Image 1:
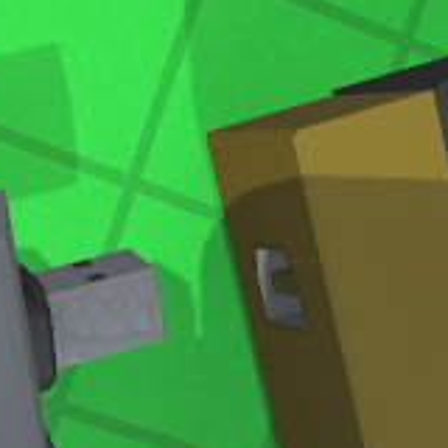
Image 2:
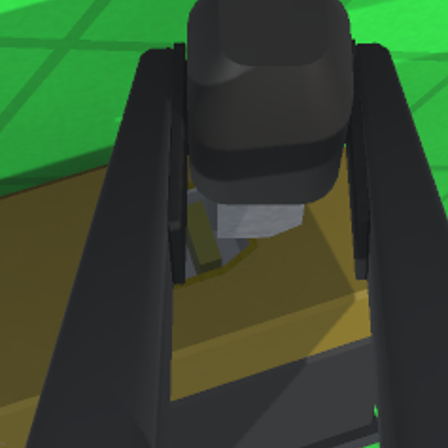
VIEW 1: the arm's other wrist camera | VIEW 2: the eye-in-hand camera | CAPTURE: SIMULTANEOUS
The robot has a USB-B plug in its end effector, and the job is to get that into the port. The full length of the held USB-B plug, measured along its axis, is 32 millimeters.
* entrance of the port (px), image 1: [278, 287]
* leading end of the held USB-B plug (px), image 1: [146, 290]
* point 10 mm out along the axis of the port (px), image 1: [191, 315]
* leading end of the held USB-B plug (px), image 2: [258, 195]
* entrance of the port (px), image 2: [200, 229]
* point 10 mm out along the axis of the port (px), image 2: [196, 191]
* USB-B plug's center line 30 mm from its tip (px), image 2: [271, 32]
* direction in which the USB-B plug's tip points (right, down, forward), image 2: [-0.05, 0.41, 0.91]
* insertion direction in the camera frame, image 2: [-0.01, 0.40, 0.92]
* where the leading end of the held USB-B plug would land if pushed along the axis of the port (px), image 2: [260, 255]
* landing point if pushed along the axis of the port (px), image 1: [287, 246]

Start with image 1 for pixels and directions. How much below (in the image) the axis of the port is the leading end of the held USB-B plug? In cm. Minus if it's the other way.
-0.4

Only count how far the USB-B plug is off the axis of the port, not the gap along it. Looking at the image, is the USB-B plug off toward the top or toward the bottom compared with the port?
It's off toward the top of the image.

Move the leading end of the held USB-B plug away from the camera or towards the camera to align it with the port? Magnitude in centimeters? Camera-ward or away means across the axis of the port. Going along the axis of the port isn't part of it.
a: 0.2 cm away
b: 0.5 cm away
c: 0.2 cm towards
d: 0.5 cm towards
b

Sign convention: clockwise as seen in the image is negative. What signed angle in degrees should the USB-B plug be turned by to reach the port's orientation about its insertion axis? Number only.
17

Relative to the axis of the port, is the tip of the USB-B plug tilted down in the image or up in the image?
down

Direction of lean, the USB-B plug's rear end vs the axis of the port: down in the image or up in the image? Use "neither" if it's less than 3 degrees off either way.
neither
